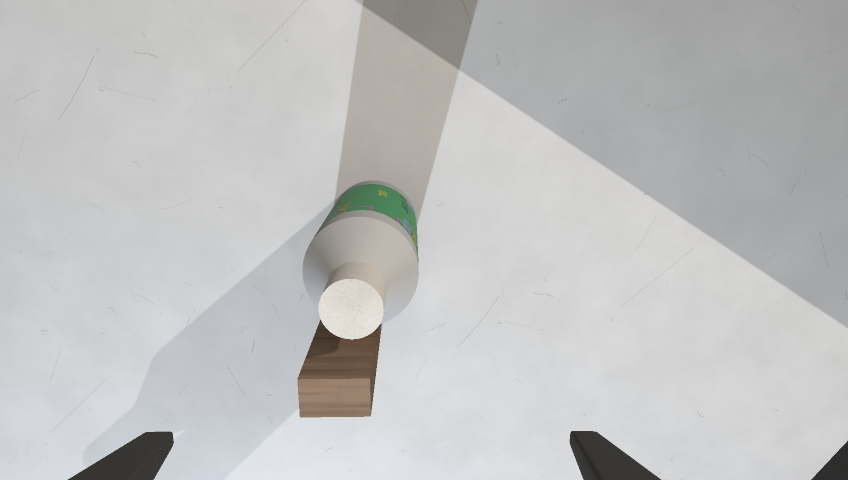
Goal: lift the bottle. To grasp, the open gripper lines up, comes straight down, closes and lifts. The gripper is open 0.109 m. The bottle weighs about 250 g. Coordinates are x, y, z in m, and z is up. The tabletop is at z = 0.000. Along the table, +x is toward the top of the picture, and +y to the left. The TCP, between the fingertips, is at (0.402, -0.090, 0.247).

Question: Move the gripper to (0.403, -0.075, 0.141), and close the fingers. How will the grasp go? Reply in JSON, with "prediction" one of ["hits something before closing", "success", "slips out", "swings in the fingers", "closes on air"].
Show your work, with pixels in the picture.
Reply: Open fingertips: (236, 295) and (474, 296)
Their height above the table: 0.141 m
Way in: clear.
The fingers overlap it by 0.017 m from their tips.
Width at the pads: 0.027 m
Once gripped, the pads press on it head-on.
Weight: about 250 g
Center of mass: (367, 248), 0.003 m horizontally from the middle of where it's gripped
The pads can hold that.
Answer: {"prediction": "success"}

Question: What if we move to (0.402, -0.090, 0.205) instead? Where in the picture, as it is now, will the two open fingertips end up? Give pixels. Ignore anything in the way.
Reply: (223, 363) and (536, 363)

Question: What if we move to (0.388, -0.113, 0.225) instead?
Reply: (279, 433) and (617, 433)

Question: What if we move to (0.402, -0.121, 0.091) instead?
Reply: (349, 262) and (547, 263)
